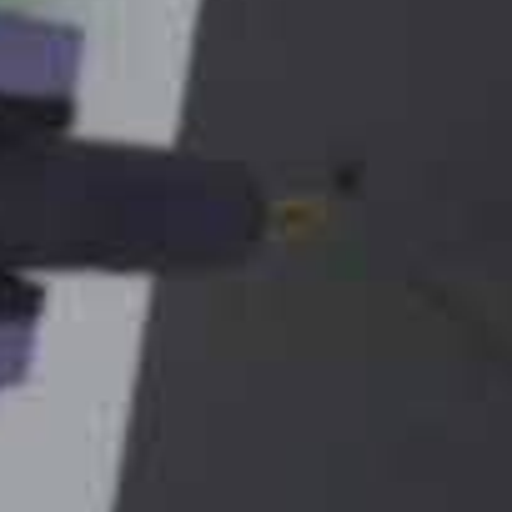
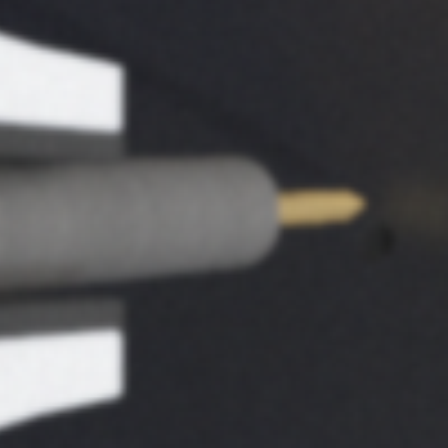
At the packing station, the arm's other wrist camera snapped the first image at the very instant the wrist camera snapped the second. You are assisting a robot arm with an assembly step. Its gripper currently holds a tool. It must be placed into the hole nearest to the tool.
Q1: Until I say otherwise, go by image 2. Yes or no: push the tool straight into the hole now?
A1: No. Swing the tool's back end 3° toward the top of the picture, pivoting on its tip. Shift the tool 3 mm toward the bottom of the picture. Then slide it straight in.
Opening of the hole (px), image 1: [352, 178]
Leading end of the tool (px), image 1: [337, 220]
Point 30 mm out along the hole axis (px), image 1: [116, 176]
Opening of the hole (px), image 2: [374, 240]
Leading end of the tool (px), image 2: [362, 204]
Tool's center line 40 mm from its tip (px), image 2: [32, 225]
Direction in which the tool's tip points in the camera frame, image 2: [0.57, -0.04, 0.82]
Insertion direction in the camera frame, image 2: [0.54, 0.00, 0.84]
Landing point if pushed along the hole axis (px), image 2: [372, 204]
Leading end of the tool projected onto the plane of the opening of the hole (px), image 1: [348, 219]
